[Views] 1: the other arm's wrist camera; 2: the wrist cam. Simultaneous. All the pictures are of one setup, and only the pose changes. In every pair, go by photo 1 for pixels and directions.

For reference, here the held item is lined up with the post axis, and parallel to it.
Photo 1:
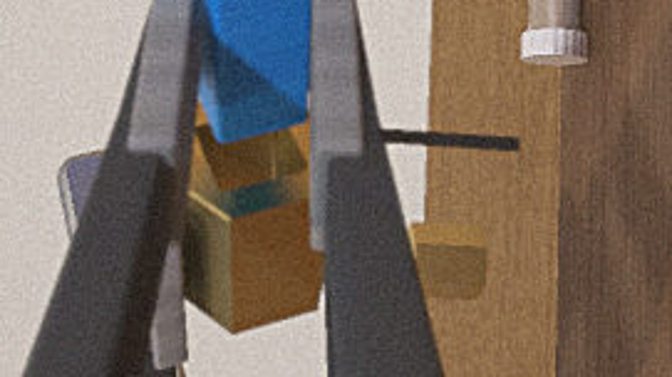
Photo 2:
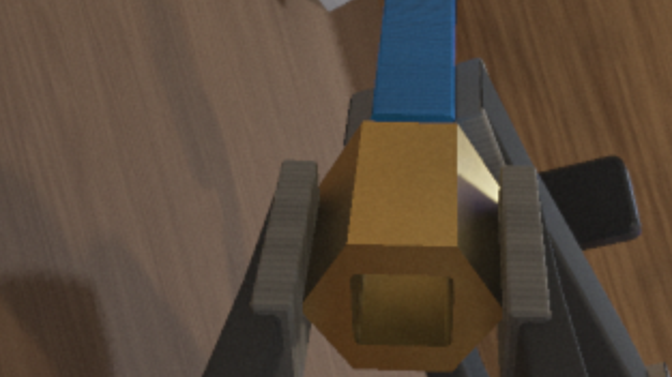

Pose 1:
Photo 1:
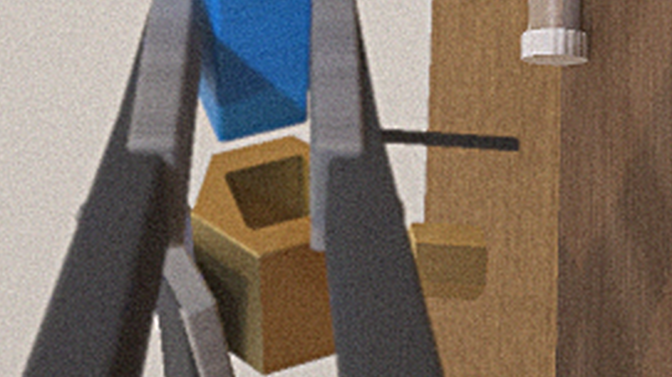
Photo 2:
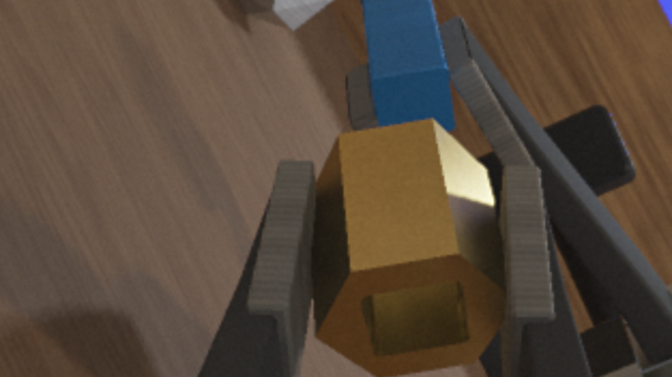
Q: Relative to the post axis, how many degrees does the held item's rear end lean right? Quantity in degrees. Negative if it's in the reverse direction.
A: 2
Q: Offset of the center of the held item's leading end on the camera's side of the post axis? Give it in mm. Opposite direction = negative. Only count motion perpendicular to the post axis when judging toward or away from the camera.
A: -2.7
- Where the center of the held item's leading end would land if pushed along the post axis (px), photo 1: (278, 87)
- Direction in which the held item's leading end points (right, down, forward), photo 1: [-0.02, -0.82, -0.57]

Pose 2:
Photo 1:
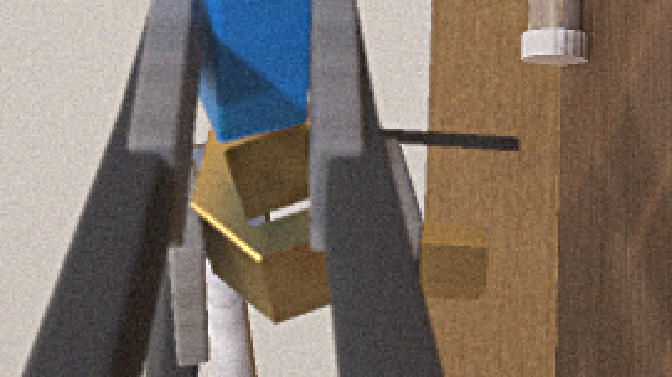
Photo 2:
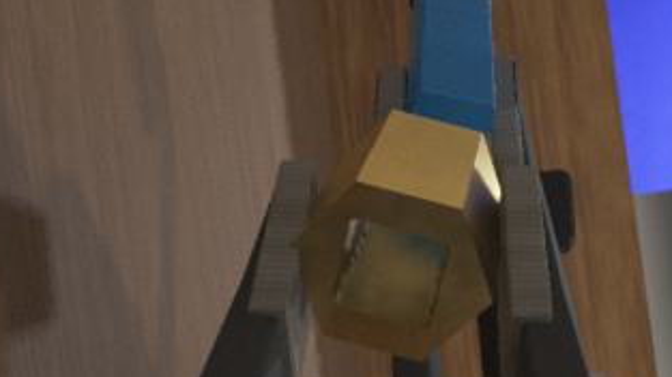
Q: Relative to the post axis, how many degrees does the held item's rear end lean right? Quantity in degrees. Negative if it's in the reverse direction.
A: 5
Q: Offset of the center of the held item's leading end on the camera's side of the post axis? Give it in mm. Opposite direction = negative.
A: 0.3
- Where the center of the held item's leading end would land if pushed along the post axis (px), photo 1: (280, 102)
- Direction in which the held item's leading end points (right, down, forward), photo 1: [-0.08, -0.56, -0.82]

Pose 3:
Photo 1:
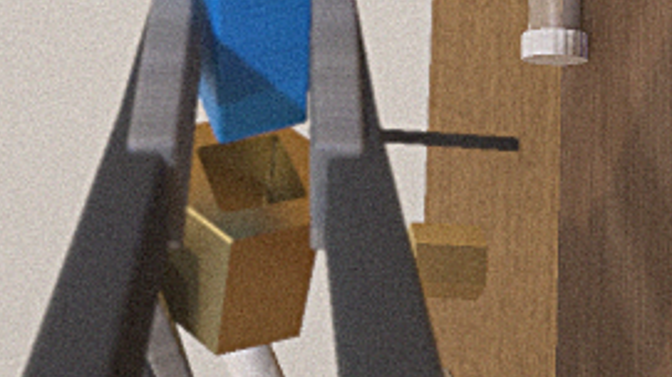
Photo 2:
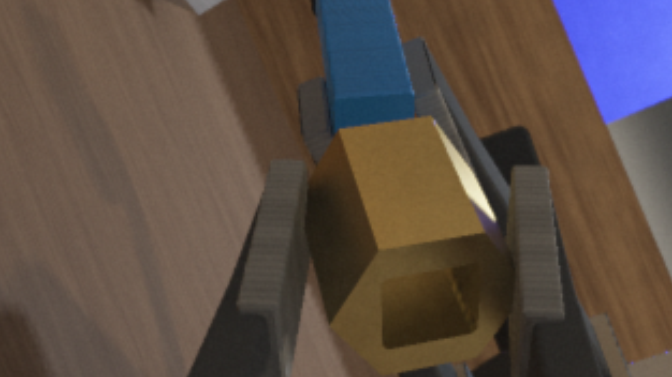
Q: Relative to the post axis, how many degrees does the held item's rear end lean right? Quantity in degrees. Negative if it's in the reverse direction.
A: -6
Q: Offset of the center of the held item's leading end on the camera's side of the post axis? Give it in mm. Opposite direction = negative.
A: -0.1
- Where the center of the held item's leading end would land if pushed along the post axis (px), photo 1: (250, 100)
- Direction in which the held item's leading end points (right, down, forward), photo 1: [0.11, -0.78, -0.62]

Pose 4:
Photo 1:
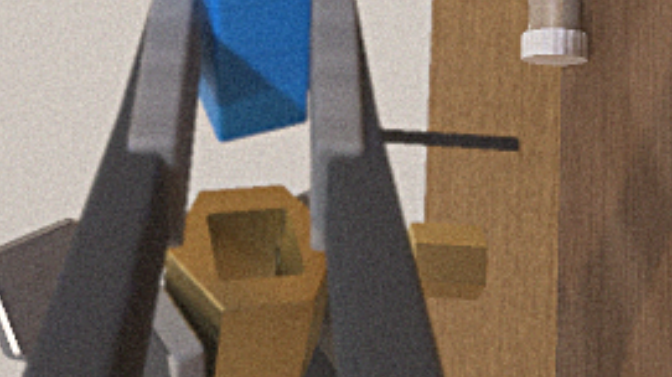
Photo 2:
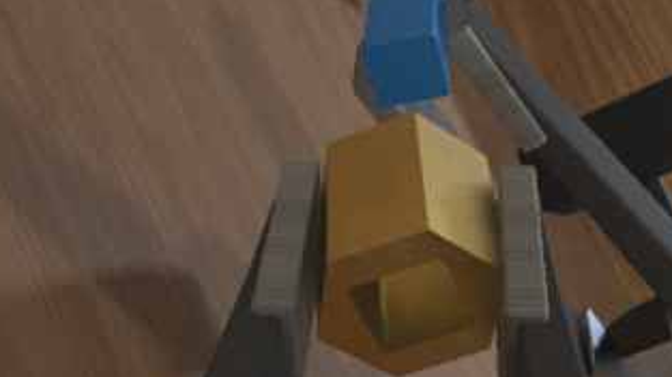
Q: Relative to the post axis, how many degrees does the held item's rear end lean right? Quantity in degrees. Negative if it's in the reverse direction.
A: -6
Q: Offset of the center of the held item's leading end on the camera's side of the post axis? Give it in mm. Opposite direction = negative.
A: 1.7
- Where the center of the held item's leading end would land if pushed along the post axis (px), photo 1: (254, 110)
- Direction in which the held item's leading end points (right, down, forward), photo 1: [0.11, -0.78, -0.62]

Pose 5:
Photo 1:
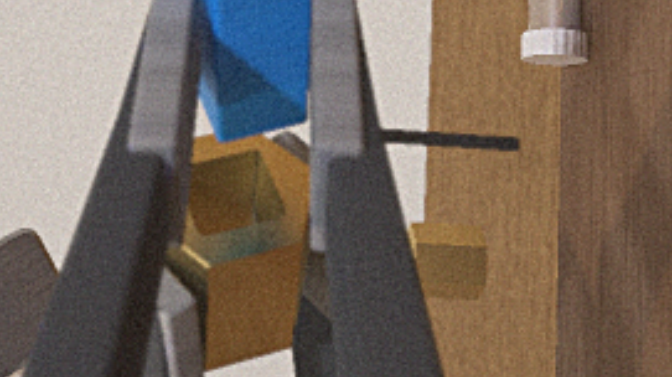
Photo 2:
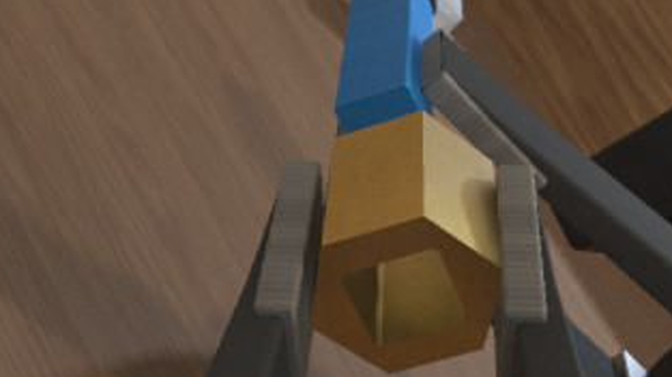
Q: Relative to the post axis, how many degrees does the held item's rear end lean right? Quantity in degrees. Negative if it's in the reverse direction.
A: -2
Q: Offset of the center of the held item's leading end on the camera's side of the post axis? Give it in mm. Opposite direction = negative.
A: 2.7
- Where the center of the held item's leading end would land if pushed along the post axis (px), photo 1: (228, 115)
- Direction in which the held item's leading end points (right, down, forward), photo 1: [0.05, -0.75, -0.66]
